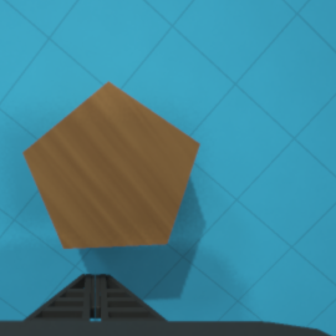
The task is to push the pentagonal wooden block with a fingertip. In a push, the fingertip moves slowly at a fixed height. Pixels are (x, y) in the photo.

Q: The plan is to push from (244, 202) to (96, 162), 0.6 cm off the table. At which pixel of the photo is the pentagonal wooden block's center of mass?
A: (110, 169)

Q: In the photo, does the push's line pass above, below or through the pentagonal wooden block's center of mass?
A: Through it

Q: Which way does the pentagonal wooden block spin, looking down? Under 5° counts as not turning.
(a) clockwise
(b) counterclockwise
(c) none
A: c
